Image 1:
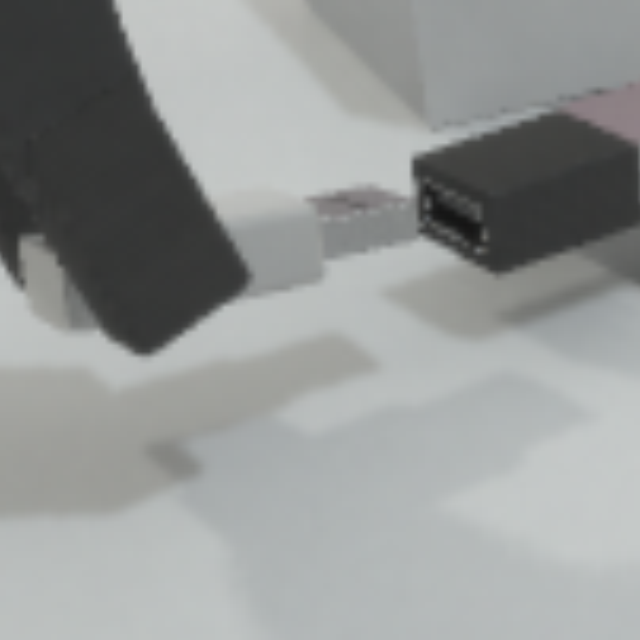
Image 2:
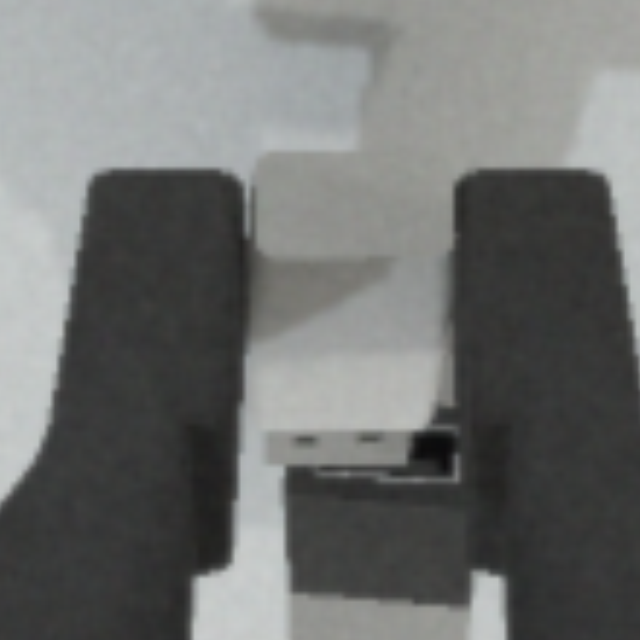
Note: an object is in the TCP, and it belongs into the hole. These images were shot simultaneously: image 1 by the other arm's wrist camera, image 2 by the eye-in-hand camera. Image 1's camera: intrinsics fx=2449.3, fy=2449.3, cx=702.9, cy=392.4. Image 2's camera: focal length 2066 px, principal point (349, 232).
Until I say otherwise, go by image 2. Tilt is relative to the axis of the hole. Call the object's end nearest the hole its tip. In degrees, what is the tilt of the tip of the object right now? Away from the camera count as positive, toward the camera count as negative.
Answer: +5.5°

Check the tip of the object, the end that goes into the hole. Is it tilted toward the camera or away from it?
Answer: Away from it

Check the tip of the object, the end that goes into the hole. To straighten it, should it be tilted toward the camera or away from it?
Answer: Toward the camera

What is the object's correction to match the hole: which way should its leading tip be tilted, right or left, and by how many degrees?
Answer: Right, 2.3 degrees

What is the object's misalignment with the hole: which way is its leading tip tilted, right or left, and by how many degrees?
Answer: Left, 2.3 degrees

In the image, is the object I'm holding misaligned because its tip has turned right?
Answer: No

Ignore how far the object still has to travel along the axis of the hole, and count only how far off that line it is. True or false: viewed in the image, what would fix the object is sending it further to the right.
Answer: True

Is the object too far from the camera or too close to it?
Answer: Too close to the camera, by 4.2 mm.

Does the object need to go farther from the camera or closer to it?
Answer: Farther from the camera, by 4.2 mm.

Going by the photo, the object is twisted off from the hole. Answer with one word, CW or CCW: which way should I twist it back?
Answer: CW

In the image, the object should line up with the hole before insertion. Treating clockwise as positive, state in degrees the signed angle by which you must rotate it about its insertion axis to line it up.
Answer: +7.2°

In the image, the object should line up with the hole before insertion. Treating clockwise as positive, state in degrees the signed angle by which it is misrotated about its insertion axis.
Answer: -7.2°
